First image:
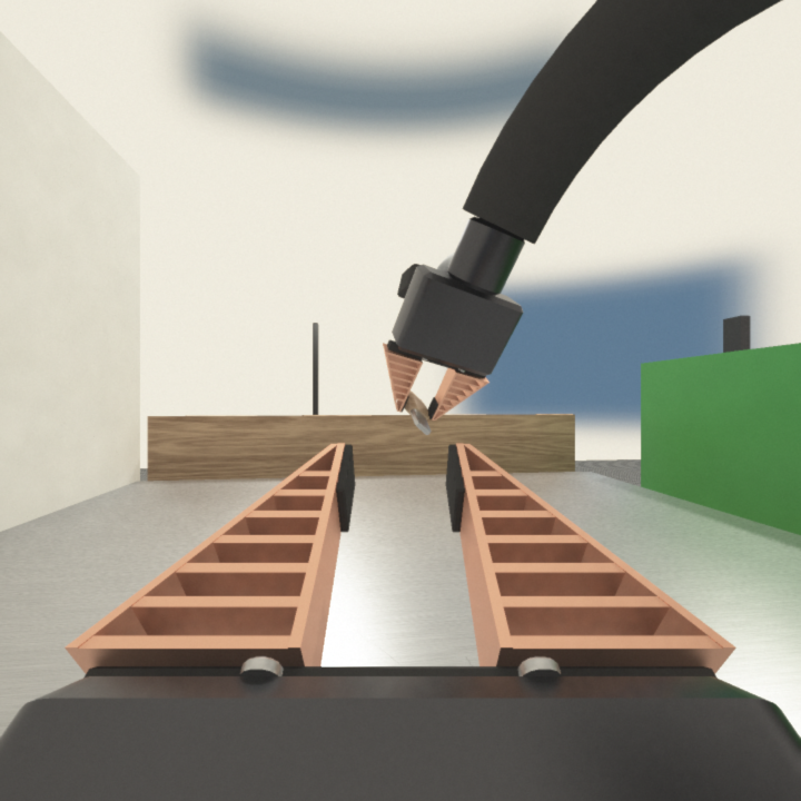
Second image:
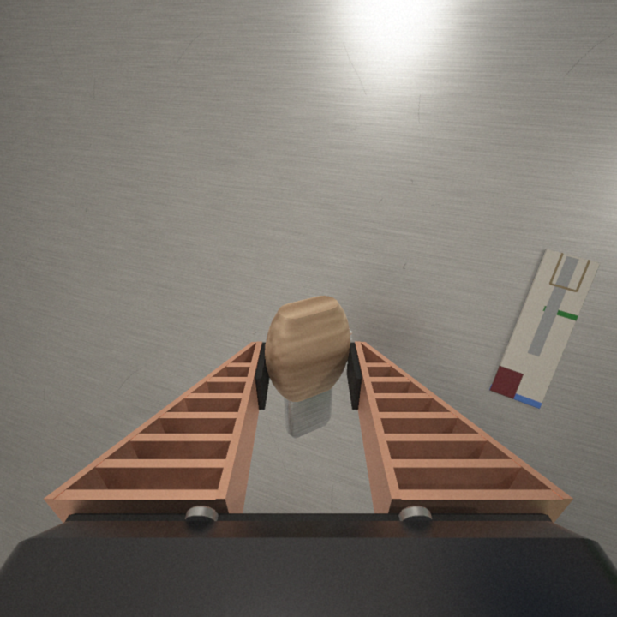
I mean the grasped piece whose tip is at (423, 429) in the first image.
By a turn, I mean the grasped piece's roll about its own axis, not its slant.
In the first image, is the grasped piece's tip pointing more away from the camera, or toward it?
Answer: toward
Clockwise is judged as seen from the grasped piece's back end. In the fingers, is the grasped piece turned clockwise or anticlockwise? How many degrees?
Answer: 27° anticlockwise
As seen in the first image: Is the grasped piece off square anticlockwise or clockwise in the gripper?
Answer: clockwise
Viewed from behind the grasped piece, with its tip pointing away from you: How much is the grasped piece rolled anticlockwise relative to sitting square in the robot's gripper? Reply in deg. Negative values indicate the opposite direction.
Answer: 27
